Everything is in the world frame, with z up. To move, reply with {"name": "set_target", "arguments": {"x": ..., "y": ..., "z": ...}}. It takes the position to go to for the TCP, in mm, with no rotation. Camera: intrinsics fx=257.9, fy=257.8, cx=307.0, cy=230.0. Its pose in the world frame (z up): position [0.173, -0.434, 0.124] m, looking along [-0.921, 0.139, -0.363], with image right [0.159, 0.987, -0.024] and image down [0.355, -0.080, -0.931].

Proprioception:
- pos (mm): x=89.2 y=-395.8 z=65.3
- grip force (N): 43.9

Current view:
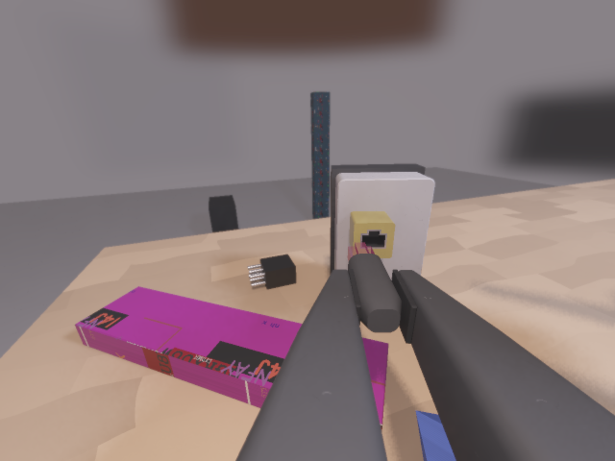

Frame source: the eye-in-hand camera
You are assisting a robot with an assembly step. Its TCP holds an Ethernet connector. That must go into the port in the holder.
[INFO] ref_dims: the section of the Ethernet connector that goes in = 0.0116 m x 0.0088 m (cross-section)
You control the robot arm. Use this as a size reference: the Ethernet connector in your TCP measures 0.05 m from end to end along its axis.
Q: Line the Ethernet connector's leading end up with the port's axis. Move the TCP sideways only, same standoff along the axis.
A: {"name": "set_target", "arguments": {"x": 91.0, "y": -387.3, "z": 67.4}}

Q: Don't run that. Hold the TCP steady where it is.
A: {"name": "set_target", "arguments": {"x": 89.2, "y": -395.8, "z": 65.3}}

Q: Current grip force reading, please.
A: 43.9 N
